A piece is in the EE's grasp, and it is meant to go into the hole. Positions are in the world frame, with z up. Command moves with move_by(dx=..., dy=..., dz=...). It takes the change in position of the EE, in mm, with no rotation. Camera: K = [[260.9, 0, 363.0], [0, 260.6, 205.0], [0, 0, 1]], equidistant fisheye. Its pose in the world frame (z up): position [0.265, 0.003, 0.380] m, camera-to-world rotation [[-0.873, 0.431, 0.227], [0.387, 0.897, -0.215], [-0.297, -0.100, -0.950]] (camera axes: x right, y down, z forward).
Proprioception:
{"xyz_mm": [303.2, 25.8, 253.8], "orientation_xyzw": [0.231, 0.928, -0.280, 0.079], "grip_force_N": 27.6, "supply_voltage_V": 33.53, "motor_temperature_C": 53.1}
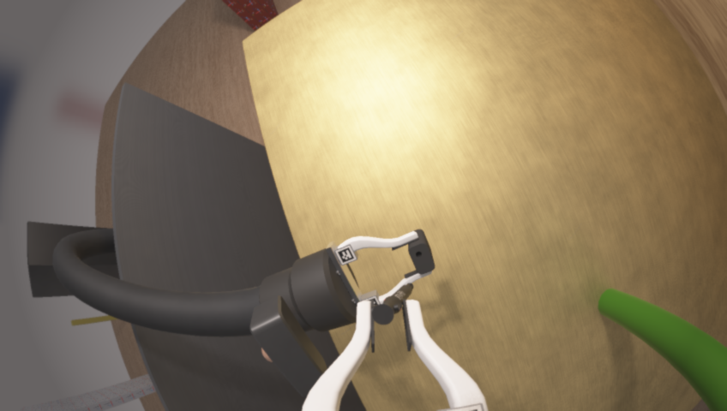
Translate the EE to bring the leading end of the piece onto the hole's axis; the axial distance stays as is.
move_by(dx=-6.3, dy=8.3, dz=-3.0)

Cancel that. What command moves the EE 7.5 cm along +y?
move_by(dx=0.0, dy=75.0, dz=0.0)
